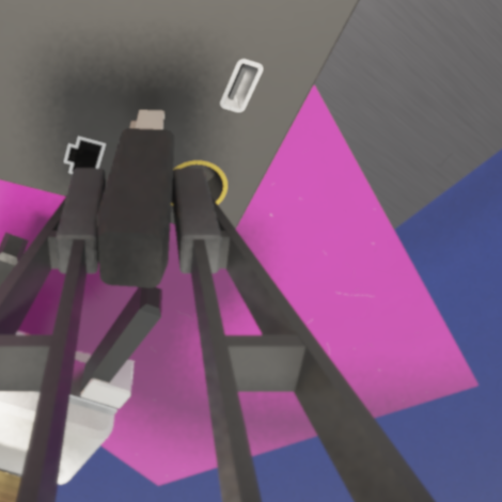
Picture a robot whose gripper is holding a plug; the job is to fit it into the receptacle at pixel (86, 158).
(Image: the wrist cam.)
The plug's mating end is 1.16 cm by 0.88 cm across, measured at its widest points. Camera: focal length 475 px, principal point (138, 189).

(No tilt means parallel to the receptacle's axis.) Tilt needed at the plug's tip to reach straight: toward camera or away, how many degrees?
Toward, 3°

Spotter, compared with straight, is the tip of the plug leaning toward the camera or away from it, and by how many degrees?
Away from the camera, 3°

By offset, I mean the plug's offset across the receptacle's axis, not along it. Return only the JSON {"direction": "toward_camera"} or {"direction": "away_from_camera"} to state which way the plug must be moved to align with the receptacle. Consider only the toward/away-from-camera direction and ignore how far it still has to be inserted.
{"direction": "away_from_camera"}

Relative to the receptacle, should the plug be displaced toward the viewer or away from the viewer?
Away from the viewer

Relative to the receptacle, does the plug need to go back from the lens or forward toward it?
Back from the lens, 16 mm.

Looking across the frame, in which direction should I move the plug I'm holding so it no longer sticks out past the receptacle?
To the left.

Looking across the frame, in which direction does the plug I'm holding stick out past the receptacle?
To the right.

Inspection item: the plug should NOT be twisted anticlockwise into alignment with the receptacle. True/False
True

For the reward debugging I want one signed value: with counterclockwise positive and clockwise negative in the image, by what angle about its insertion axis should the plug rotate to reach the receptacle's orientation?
-17°

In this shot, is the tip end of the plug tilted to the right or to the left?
It's tilted to the right.
